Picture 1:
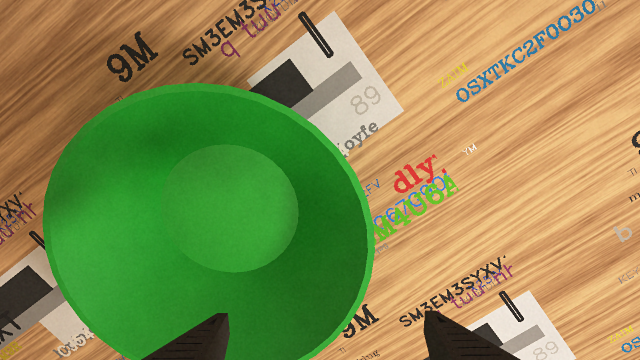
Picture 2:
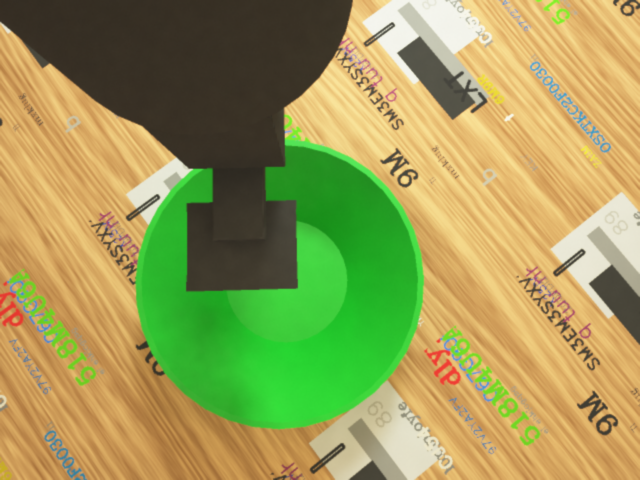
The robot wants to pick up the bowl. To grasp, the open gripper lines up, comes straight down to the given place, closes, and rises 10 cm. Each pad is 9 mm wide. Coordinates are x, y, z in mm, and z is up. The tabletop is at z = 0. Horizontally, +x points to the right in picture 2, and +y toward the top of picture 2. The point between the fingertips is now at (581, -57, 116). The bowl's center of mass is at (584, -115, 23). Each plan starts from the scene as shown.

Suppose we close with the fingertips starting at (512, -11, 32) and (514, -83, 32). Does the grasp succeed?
No.

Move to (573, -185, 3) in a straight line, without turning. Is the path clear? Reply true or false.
false

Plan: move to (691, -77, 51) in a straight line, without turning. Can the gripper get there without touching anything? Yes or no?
Yes

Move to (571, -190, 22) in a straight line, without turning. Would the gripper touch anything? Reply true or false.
true

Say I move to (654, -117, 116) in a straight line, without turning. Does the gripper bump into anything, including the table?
No.

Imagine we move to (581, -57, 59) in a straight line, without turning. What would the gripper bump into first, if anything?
Nothing
